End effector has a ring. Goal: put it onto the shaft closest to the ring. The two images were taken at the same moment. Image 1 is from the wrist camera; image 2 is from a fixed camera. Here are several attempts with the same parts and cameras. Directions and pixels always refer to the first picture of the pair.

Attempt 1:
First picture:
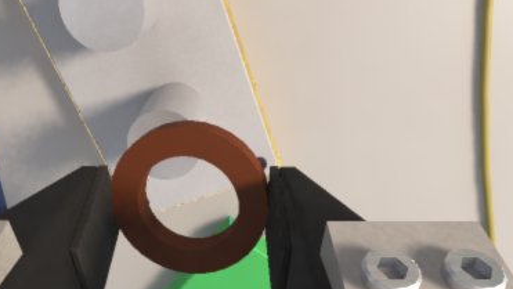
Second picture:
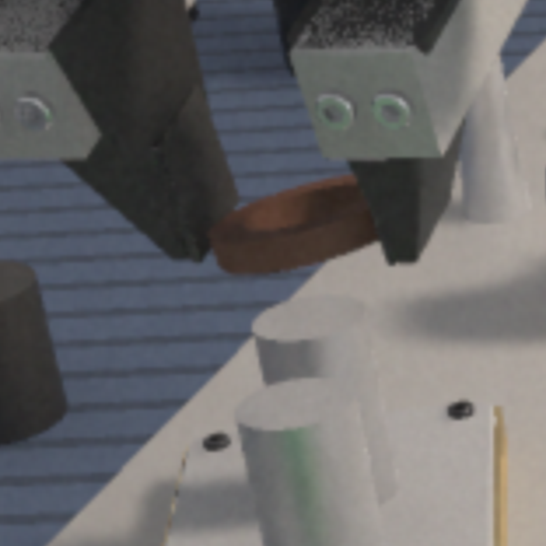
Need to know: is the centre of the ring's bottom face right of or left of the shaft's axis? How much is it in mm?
Right, 8.6 mm

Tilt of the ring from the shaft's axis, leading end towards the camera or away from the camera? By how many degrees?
Away, 0.6°

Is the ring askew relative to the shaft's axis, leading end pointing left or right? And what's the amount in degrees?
Right, 9.1°

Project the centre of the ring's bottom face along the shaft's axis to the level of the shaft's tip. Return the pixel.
(199, 147)

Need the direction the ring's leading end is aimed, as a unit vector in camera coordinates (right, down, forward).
[0.14, -0.38, 0.91]

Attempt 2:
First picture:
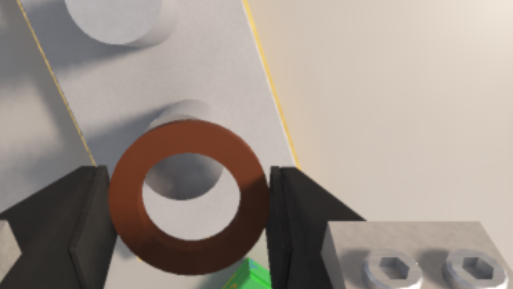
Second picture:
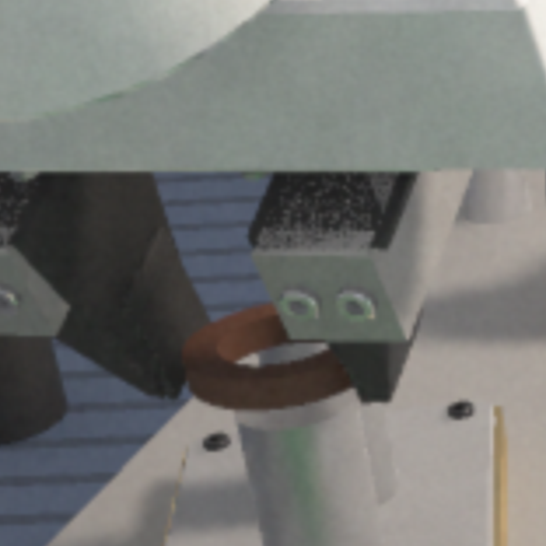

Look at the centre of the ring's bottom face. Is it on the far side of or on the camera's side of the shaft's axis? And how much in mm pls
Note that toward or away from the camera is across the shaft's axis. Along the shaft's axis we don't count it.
Far side, 4.2 mm

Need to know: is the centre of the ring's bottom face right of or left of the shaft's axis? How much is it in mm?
Right, 4.2 mm

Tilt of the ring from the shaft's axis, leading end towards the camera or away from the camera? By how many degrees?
0.0°

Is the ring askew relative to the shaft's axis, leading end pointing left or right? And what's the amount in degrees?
0.0°

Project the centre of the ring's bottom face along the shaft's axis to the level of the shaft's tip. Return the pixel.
(194, 183)

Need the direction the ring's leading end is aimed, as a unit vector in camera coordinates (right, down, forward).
[-0.01, -0.29, 0.96]

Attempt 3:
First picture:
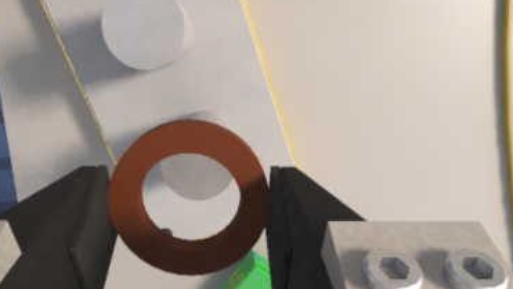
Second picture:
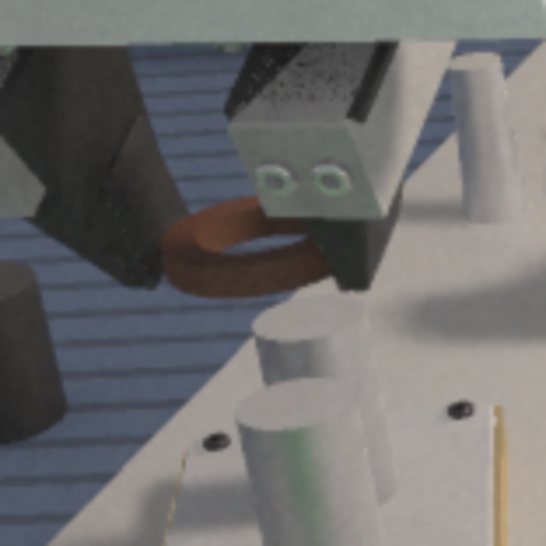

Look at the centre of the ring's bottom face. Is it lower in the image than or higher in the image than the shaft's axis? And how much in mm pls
0.0 mm

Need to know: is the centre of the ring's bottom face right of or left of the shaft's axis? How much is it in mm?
0.0 mm

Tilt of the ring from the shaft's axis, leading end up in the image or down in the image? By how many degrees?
0.0°

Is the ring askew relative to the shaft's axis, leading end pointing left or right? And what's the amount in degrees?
0.0°

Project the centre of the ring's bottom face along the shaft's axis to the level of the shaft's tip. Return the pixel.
(197, 165)

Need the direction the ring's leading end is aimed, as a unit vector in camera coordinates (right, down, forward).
[-0.01, -0.30, 0.95]

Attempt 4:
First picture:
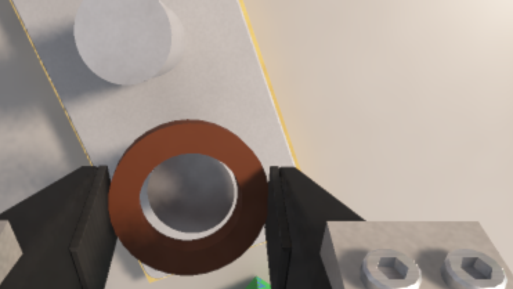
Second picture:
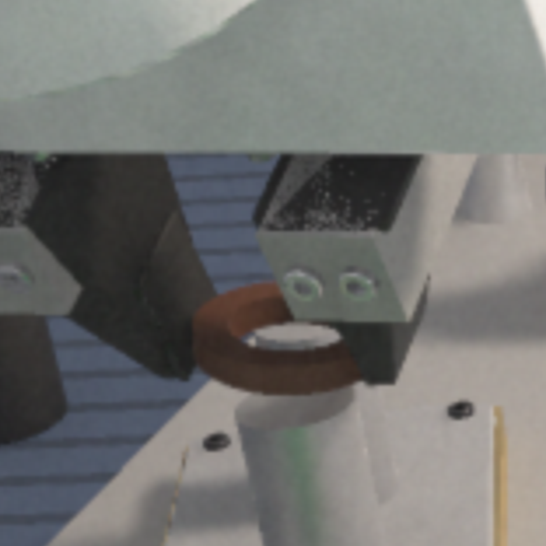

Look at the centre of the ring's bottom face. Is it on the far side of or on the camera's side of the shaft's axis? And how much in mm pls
Camera's side, 2.1 mm

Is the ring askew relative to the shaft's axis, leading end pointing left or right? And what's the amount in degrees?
Left, 8.6°

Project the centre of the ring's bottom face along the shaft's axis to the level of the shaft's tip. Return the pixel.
(192, 183)

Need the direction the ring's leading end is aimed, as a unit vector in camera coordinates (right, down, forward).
[-0.16, -0.31, 0.94]

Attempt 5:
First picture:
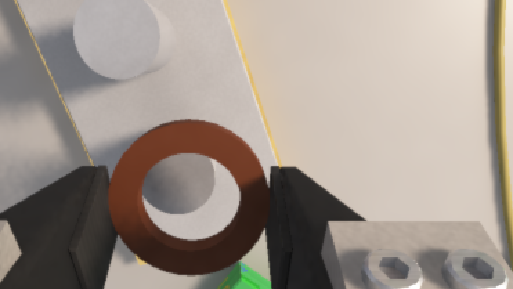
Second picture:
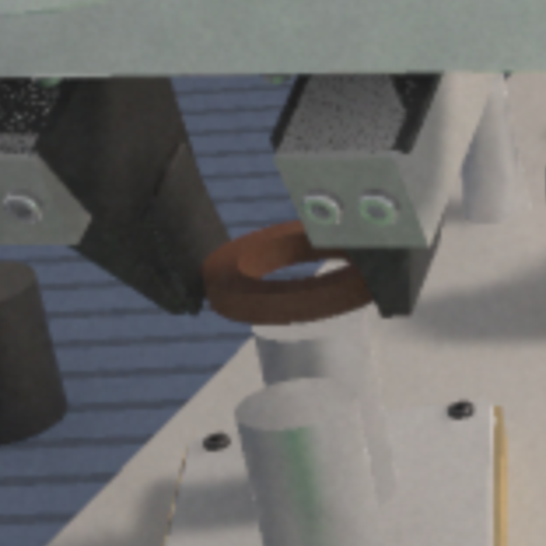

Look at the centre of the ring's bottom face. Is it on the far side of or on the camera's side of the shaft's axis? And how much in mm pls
Camera's side, 3.2 mm

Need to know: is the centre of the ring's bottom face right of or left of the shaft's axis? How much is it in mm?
Right, 4.1 mm

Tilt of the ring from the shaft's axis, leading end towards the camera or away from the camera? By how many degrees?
Towards, 0.1°

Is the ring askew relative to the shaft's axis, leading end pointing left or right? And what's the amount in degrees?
0.0°

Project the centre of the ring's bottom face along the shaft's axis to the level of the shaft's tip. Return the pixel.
(196, 170)

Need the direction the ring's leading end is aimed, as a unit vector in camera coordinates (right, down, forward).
[-0.01, -0.30, 0.95]
